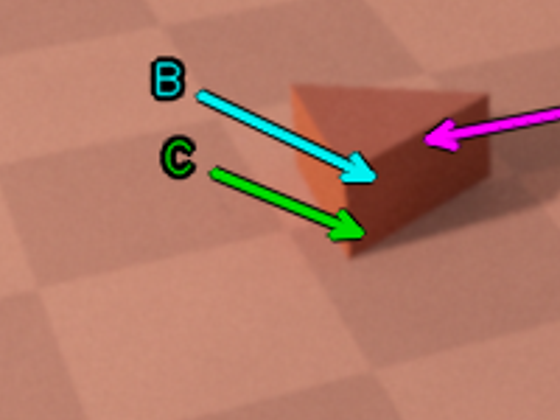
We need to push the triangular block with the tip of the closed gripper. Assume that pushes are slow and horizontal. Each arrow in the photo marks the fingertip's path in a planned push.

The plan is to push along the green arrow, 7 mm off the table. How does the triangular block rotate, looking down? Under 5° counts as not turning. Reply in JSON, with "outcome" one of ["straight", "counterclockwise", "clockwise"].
{"outcome": "counterclockwise"}
